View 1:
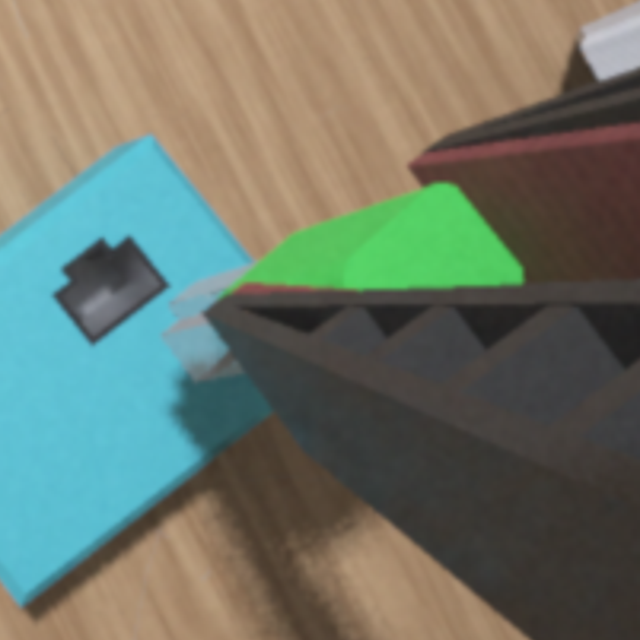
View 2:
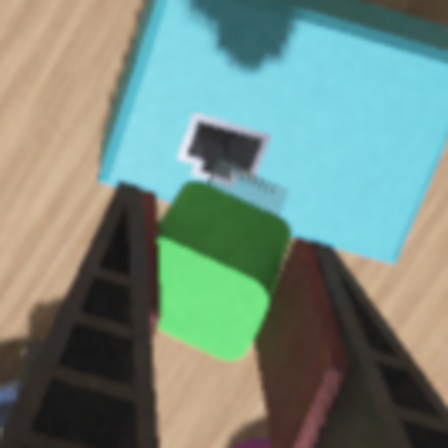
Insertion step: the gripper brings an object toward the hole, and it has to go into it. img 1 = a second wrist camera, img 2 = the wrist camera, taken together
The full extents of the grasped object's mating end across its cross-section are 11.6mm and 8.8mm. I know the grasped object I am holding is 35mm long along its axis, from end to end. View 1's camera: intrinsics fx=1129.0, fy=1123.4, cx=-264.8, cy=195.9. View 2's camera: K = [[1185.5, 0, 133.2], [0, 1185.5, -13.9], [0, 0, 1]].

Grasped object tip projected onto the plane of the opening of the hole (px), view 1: (134, 321)
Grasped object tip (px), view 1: (208, 330)
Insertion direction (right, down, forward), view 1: [0.02, 0.07, 1.00]
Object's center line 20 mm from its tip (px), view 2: (219, 248)
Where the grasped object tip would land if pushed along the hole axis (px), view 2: (234, 120)
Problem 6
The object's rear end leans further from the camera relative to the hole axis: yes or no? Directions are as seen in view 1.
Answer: Yes
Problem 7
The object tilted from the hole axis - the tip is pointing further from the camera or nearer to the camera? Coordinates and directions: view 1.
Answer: Nearer
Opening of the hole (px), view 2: (224, 147)
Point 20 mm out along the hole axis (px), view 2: (232, 200)
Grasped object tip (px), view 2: (247, 191)
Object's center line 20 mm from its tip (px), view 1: (321, 303)
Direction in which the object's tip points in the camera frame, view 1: [-0.19, 0.26, 0.95]
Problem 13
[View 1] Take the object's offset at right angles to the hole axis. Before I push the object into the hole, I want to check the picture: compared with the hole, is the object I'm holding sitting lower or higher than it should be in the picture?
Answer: lower
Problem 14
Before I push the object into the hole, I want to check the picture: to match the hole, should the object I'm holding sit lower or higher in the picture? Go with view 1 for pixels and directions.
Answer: higher
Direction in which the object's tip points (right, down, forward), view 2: [0.28, -0.23, 0.93]
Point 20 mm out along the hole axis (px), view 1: (160, 293)
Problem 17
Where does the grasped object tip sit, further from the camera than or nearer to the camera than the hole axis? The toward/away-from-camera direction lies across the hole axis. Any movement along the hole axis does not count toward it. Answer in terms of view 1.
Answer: Further
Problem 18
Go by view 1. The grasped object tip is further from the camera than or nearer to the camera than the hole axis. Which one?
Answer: Further
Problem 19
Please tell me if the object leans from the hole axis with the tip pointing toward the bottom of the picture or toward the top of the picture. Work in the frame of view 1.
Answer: Down
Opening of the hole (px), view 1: (111, 290)
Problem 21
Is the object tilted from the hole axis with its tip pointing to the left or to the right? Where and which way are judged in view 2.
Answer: Right
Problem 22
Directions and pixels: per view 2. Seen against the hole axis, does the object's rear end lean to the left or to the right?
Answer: Left
